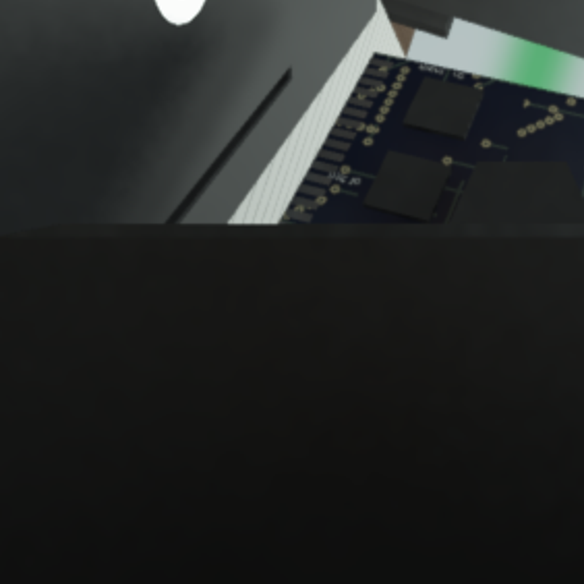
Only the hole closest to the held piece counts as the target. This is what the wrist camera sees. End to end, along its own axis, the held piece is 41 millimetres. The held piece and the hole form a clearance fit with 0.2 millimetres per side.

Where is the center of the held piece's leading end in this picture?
(316, 159)
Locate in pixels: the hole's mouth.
(224, 157)
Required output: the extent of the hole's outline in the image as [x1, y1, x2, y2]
[127, 67, 291, 282]
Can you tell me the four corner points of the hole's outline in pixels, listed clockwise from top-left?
(290, 67), (291, 78), (132, 282), (127, 271)
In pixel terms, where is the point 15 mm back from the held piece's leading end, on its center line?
(416, 184)
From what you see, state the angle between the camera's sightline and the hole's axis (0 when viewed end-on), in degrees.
64.3
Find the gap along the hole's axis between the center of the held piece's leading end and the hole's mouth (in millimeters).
11.5
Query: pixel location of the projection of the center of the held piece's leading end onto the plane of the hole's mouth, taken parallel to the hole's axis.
(237, 139)
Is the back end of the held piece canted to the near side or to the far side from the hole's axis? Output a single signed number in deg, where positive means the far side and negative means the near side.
-7.4
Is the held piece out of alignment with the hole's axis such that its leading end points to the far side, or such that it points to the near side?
Far side
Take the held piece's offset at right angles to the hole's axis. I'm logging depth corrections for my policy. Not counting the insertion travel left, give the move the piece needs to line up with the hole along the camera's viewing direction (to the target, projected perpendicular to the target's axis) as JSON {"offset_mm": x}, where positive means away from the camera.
{"offset_mm": -2.3}
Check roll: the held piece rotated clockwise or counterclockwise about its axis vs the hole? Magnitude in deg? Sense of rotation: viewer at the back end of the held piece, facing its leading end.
13.9° counterclockwise
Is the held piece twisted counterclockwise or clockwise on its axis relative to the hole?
Counterclockwise
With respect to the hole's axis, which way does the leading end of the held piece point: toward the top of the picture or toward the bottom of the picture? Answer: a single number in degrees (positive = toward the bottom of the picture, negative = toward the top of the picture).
0.0
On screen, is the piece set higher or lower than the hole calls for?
higher
